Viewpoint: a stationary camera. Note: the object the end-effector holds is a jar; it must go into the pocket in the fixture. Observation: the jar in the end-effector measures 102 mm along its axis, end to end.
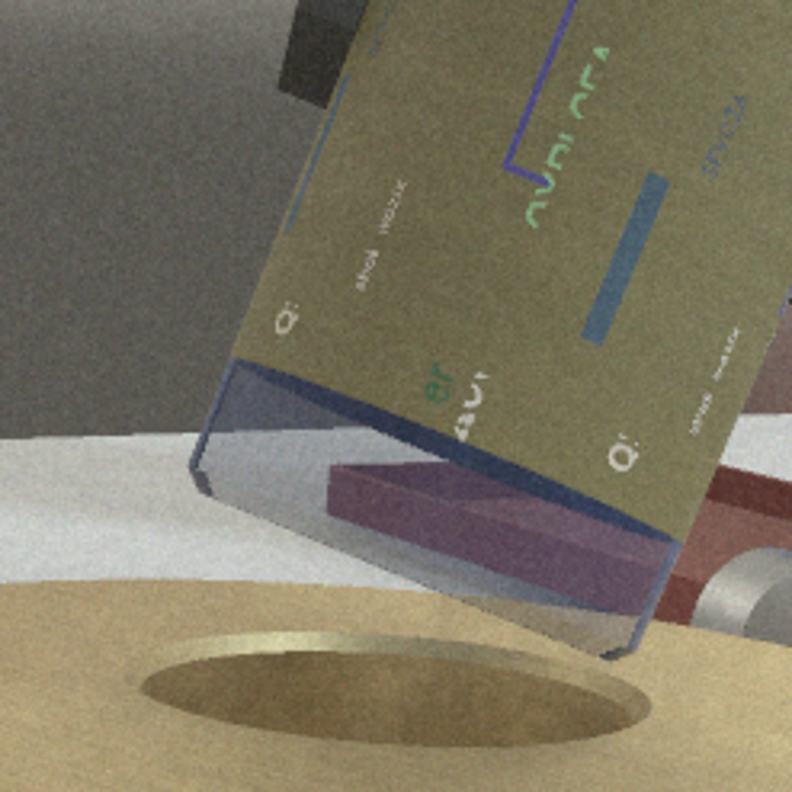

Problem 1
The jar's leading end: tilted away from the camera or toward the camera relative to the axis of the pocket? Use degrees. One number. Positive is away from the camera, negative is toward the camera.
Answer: -10
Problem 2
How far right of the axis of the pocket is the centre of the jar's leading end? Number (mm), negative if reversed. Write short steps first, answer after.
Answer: Leading end at [404, 577], pocket at [386, 684]
Gap along the axis ≈ 11.1 mm
Pushed straight in, it lands at [396, 684]
Its miss has a component of 9.5 px right
Scale that way ≈ 9.63 px/mm
Offset = 9.5 / 9.63 = 1.0 mm
So: 1.0
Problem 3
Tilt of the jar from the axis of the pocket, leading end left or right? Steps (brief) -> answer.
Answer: Leading end at [404, 577]
50 mm back along its center line: [600, 101]
If it were straight, that would be at [445, 57]
The difference has a component of 160.1 px right
At about 10.25 px/mm, that's 160.1 / 10.25 = 15.6 mm
Its tail end leans asin(15.6 / 50) = 18° that way, so its leading end points left
So: left
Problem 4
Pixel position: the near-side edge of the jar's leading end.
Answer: [417, 581]
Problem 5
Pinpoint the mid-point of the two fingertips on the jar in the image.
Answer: [571, 169]
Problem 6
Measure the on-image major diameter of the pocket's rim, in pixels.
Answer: 494 px
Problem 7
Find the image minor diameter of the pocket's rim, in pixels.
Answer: 102 px
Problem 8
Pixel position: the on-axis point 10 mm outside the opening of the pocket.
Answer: [394, 588]
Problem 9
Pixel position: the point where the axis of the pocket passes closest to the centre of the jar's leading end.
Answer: [394, 577]
